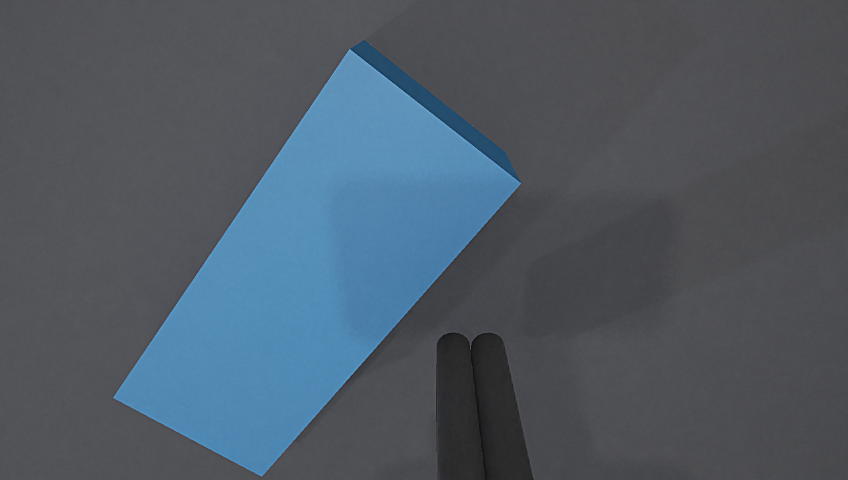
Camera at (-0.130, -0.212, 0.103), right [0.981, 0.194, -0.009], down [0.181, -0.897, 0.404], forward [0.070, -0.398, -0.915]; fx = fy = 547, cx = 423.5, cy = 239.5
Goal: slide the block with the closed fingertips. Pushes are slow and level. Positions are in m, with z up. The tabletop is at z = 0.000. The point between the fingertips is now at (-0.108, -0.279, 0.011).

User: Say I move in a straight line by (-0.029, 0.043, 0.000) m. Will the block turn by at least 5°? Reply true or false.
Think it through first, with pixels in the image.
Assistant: The push goes from (469, 371) to (362, 139).
In the image, it goes mostly up.
The center of mass is at (308, 275).
The push's line passes right of the center of mass.
Pushing up, right of the center of mass, turns it counterclockwise.
Answer: true

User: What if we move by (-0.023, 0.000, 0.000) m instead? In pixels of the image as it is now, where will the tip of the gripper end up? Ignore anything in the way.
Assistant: (359, 352)

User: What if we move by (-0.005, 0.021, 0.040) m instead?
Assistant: (486, 433)
